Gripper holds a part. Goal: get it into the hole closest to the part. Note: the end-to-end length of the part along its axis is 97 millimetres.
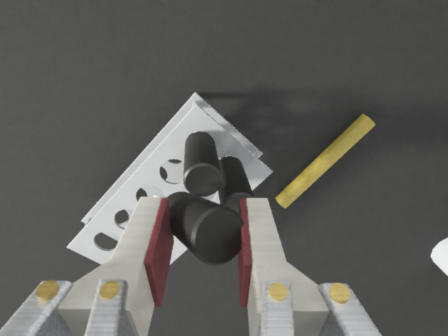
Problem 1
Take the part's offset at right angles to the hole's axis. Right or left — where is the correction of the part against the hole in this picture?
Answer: Left
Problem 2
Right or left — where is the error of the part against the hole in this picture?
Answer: Right
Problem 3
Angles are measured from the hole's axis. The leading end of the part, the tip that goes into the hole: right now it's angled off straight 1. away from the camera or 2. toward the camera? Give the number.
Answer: 1
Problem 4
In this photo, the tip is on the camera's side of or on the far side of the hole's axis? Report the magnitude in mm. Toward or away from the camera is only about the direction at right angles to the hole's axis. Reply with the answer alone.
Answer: 6.4 mm to the camera's side
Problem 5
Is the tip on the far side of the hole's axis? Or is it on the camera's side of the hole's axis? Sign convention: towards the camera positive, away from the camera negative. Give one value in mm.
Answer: 6.4
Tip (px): [155, 196]
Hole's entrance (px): [150, 196]
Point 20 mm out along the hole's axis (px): [145, 215]
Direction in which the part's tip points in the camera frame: [-0.44, -0.03, 0.90]
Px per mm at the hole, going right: 1.6
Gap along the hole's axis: 7.9 mm
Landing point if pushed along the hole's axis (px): [156, 189]
